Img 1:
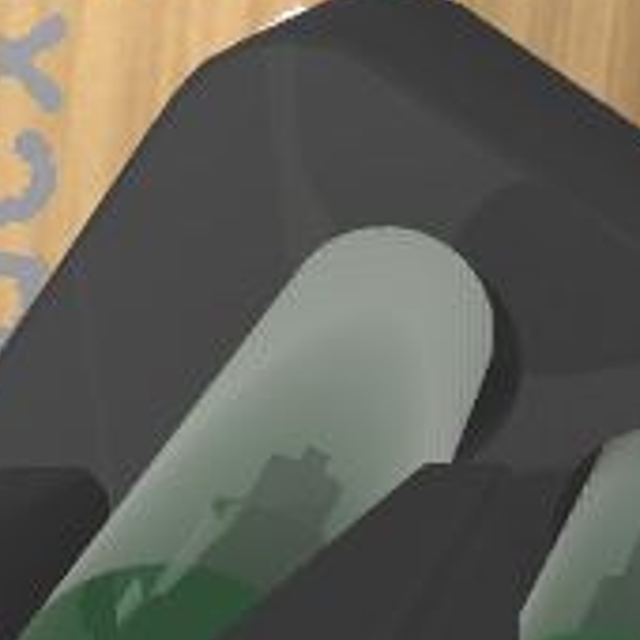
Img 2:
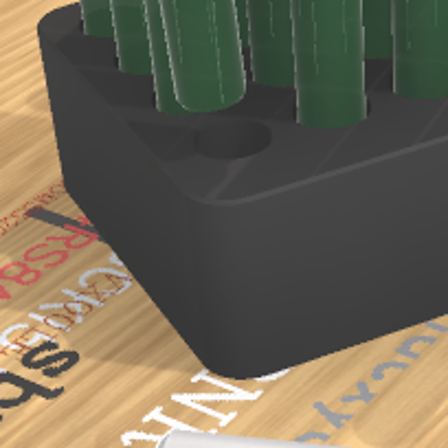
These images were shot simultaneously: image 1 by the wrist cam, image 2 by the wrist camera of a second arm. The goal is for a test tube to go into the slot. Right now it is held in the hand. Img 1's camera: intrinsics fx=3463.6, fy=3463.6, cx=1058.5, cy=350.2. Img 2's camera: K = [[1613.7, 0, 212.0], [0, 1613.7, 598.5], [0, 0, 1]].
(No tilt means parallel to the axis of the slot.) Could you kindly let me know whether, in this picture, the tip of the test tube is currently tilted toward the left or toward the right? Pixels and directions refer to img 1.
The tip is tilted toward the left.
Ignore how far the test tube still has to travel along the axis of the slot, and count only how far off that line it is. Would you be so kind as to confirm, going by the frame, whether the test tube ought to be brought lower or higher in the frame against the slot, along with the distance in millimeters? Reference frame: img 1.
Lower, 3.7 mm
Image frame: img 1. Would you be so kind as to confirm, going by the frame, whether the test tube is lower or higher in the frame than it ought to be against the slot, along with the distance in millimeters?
Higher, 3.7 mm
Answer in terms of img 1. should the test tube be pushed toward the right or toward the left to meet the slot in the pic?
toward the left
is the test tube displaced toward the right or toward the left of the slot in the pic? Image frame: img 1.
toward the right
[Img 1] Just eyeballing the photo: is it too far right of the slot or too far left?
It's too far right.
